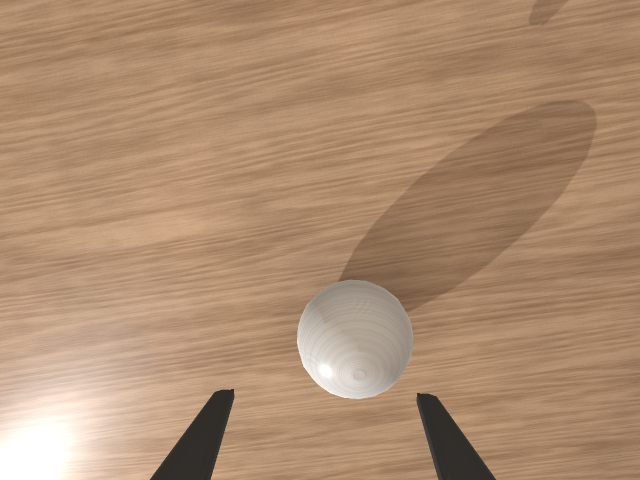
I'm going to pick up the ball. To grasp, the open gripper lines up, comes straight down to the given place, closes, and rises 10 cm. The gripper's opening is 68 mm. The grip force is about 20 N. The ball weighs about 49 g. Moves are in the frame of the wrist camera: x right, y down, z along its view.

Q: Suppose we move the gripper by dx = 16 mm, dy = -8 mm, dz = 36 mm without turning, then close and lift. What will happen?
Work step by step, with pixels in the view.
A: Open fingertips: (285, 346) and (433, 349)
Their height above the table: 33 mm
Way in: clear.
The fingers overlap it by 21 mm from their tips.
Width at the pads: 51 mm
Once gripped, the pads press on it about 10° from head-on.
Weight: about 49 g
Center of mass: (354, 337), 2 mm horizontally from the middle of where it's gripped
The pads can hold that.
Answer: It's held firmly, and lifts cleanly.
